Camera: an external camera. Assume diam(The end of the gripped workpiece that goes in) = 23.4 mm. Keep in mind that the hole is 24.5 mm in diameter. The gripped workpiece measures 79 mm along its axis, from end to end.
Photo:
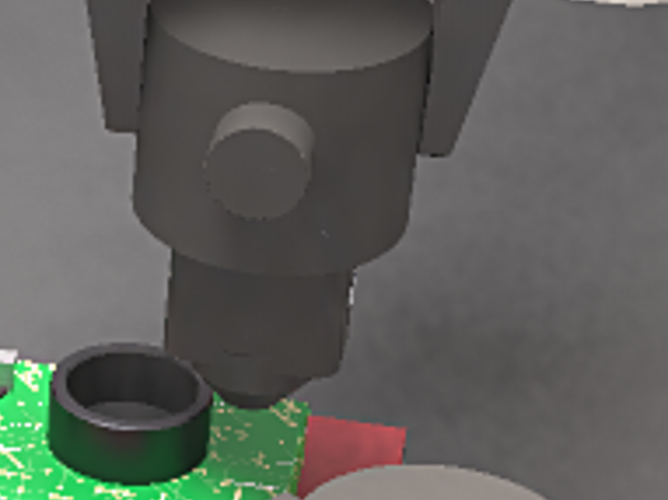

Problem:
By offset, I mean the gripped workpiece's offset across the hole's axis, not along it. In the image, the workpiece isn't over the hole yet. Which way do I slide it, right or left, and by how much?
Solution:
Left, 21.9 mm
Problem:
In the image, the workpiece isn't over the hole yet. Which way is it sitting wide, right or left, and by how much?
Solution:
Right, 21.9 mm
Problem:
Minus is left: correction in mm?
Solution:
-21.9 mm
